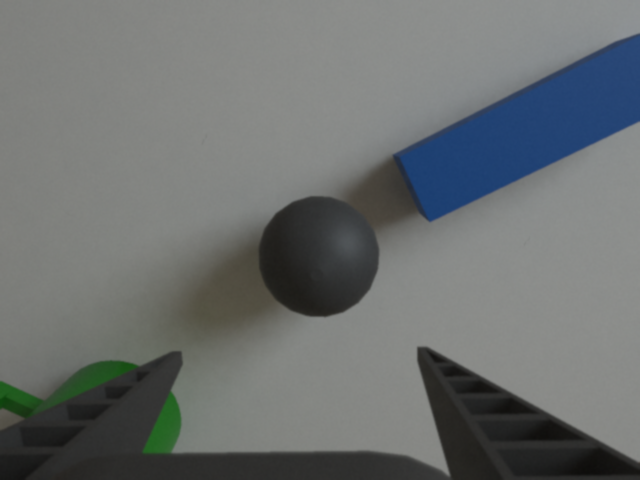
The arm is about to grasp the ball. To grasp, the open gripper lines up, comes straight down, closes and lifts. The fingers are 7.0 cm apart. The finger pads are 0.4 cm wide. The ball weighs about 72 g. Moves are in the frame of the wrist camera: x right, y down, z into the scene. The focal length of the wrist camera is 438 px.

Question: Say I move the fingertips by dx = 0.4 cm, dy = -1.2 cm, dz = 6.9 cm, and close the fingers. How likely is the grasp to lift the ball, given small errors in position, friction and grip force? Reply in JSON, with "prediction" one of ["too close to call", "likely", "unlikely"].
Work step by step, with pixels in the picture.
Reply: Open fingertips: [238, 290] and [391, 287]
Their height above the table: 5.7 cm
Way in: clear.
The fingers overlap it by 0.4 cm from their tips.
They meet a corner or a slope.
That's too steep for friction to hold.
Answer: {"prediction": "unlikely"}
